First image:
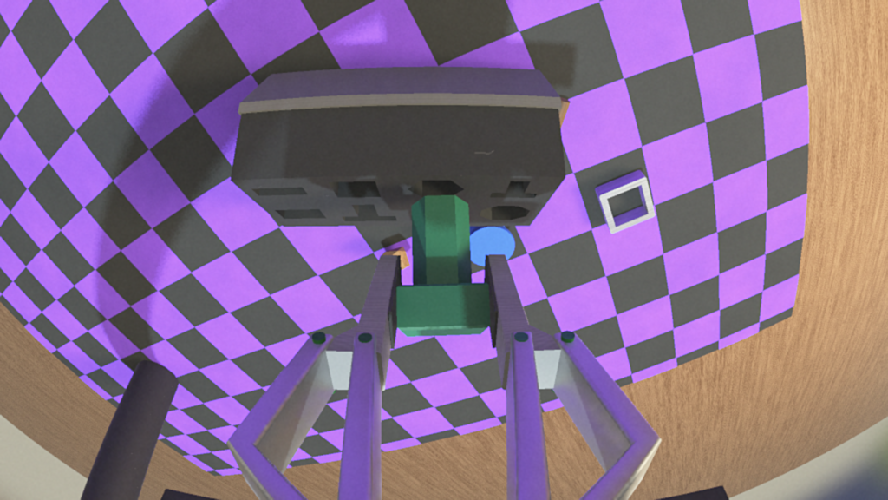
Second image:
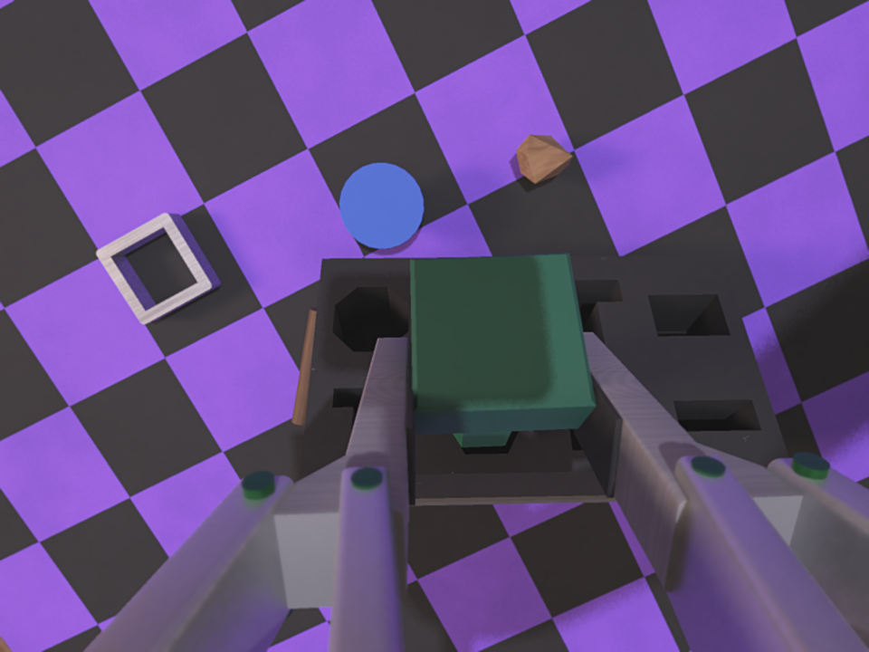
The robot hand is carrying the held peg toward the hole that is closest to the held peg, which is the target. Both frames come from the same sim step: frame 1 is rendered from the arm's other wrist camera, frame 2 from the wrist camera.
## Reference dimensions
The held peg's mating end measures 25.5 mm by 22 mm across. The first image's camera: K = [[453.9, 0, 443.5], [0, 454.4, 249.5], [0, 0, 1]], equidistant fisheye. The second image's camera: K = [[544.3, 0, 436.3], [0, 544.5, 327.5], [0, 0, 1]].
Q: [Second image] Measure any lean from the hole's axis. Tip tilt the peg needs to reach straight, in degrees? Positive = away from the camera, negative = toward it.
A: -3°

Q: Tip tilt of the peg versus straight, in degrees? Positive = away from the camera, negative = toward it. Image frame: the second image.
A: +3°

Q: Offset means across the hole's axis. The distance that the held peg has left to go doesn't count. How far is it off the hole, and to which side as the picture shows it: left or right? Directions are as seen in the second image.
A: 2 mm to the left

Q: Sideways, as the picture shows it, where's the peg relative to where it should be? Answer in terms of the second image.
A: Too far left
